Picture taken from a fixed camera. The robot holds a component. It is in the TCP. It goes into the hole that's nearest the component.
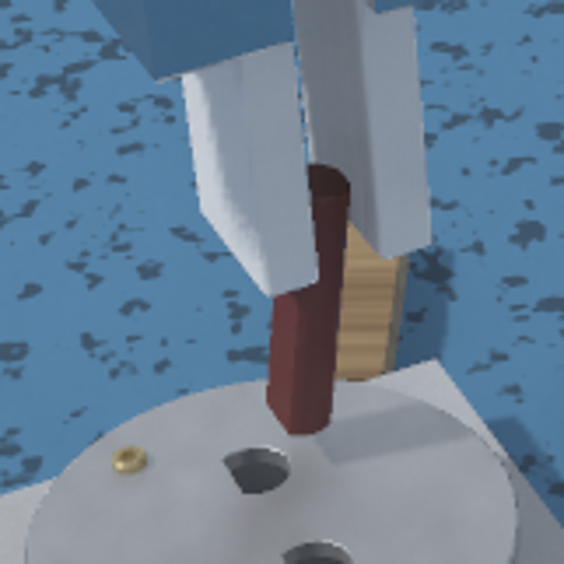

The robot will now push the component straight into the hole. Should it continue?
Not yet. Tilt the component's top 10° left and 3° closer to the camera, pivoting on its leading end. Move the component 6.4 mm left and 3.2 mm closer to the camera. Then push it straight in.

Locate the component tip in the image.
(295, 417)

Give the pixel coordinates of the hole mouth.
(253, 470)

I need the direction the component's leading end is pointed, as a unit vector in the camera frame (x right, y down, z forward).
[-0.08, 0.82, 0.57]

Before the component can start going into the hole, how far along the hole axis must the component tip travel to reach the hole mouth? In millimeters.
5.4 mm

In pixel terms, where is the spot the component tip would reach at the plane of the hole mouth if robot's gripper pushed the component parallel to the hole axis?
(299, 449)

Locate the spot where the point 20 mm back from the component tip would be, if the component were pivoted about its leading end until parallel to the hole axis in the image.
(280, 293)

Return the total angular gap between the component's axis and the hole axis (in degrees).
10
